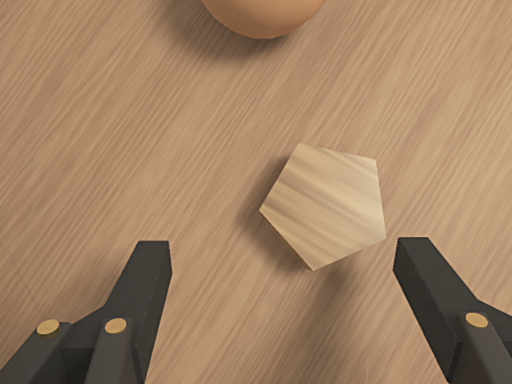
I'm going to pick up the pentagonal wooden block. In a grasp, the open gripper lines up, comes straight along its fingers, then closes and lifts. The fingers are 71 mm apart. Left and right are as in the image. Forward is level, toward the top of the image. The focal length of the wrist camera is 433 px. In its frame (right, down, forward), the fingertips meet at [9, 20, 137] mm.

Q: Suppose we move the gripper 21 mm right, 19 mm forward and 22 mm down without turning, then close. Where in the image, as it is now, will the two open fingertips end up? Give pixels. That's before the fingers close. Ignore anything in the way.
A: [239, 205] and [428, 203]

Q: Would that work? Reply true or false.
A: true
